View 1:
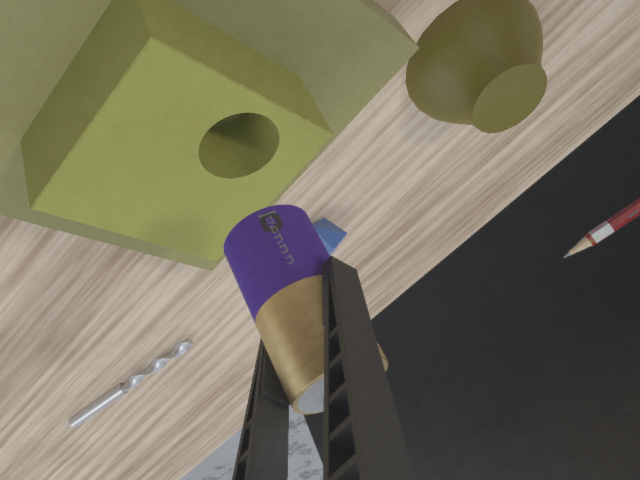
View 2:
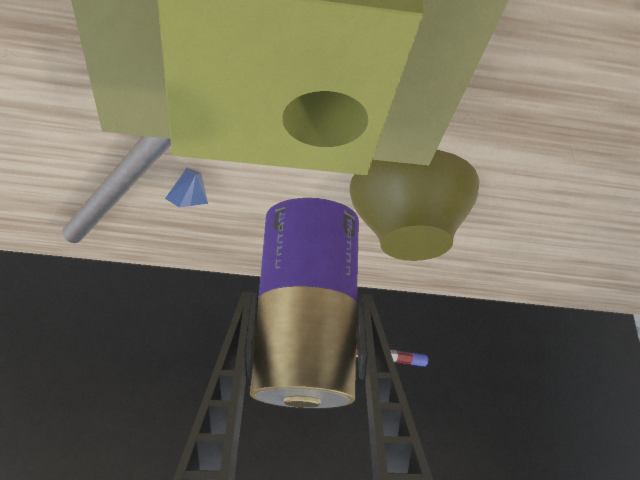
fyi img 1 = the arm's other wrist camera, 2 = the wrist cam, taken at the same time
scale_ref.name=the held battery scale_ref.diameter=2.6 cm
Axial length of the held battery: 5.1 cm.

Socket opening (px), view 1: [239, 146]
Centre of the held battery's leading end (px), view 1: [266, 235]
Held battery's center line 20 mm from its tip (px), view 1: [293, 290]
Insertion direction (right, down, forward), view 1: [-0.35, -0.73, 0.59]
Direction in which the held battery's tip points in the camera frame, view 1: [-0.41, -0.75, 0.52]
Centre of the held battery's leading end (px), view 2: [312, 218]
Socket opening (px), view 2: [325, 120]
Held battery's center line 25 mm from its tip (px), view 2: [307, 303]
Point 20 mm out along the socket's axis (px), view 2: [323, 173]
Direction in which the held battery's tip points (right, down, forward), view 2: [0.05, -0.91, 0.41]
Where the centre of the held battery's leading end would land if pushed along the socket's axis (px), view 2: [315, 116]
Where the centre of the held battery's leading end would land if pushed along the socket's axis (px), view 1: [230, 152]
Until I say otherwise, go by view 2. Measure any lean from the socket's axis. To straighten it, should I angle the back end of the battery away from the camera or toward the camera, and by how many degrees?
Toward the camera, 5.1 degrees
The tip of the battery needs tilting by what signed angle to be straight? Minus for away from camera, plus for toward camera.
-5.1°
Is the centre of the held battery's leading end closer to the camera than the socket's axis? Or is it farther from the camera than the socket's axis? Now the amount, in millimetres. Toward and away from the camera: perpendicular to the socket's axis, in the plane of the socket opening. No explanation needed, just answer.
1.7 mm closer
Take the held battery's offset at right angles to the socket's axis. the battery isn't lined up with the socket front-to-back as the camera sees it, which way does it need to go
back, away from the camera
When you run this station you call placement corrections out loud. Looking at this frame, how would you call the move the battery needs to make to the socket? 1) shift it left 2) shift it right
2
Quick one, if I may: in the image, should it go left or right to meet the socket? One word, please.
right
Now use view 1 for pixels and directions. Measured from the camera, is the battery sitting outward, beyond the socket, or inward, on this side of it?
Outward
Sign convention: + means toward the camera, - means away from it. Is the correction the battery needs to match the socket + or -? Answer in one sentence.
The correction is +.
